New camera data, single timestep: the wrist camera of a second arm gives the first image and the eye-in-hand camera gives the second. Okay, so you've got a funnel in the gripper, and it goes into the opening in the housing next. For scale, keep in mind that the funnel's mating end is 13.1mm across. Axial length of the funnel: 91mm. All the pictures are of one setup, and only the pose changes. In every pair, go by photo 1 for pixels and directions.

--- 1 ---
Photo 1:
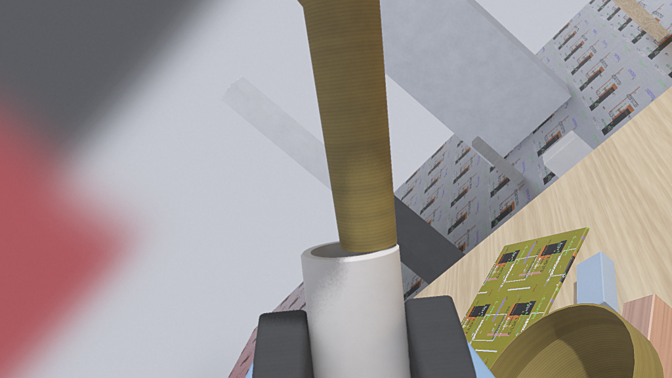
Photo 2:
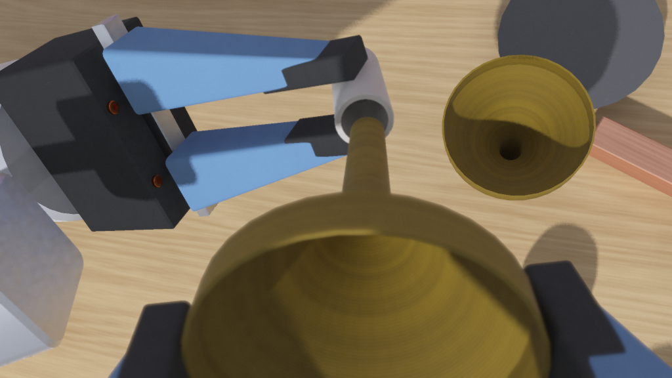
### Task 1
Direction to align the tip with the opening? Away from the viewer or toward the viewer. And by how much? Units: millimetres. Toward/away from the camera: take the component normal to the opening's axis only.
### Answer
0 mm

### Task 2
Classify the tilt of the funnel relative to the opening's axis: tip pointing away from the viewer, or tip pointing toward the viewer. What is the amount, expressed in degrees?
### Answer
5° away

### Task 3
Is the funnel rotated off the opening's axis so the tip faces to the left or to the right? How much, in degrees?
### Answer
1° right

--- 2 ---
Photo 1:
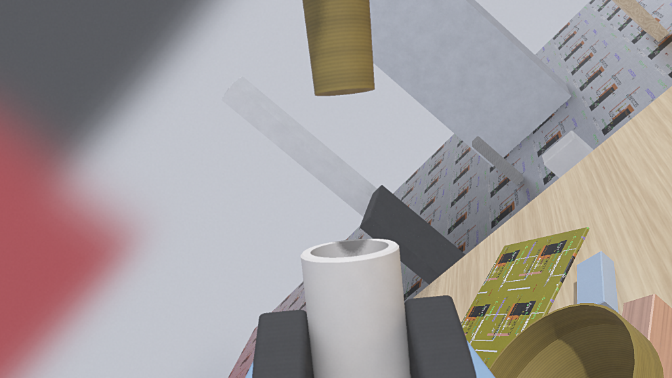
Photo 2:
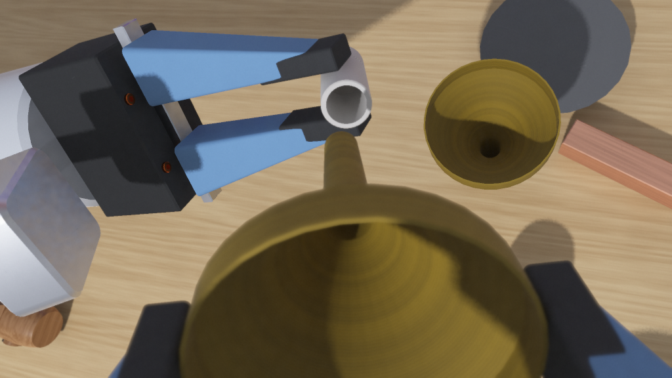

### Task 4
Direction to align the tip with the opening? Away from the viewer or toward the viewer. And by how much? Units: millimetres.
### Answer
4 mm away

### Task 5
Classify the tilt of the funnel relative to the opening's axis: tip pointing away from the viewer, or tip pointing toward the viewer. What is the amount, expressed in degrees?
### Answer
1° toward

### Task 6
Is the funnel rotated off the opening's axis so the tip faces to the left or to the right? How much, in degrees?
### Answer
0°
